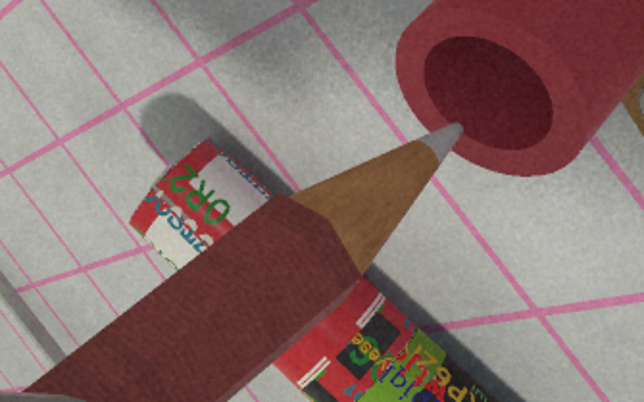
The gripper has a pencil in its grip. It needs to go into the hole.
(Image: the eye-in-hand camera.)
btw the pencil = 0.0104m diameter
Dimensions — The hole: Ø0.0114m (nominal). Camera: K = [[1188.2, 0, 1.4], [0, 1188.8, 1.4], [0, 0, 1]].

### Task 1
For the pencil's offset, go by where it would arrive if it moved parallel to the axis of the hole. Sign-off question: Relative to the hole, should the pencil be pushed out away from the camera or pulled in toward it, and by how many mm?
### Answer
In toward the camera, 4.0 mm

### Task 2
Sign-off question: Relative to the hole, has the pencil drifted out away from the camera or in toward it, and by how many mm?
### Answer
Out away from the camera, 4.0 mm

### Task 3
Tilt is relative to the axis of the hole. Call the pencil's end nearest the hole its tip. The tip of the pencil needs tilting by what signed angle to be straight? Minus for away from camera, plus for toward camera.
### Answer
-5°

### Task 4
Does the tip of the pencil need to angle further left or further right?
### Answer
Further left

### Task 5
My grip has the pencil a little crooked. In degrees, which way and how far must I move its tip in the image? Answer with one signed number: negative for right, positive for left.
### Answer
7°
